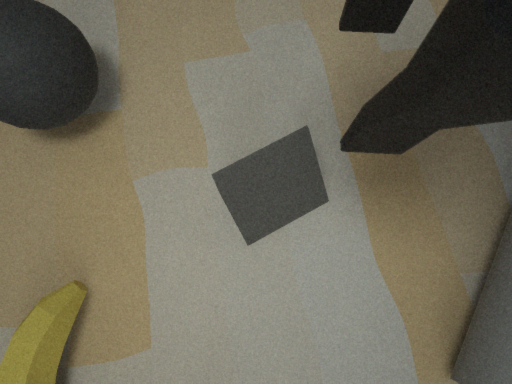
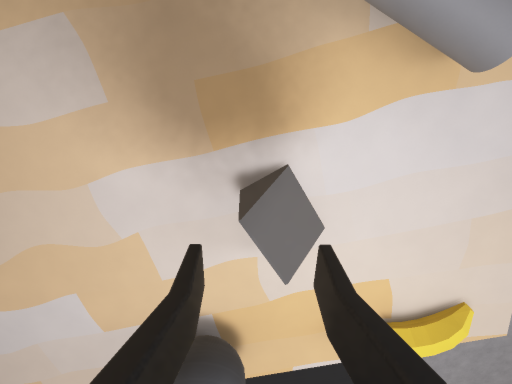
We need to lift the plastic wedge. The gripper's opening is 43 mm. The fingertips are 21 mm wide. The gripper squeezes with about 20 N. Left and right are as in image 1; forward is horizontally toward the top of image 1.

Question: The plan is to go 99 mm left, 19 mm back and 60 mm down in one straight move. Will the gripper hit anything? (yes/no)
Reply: no
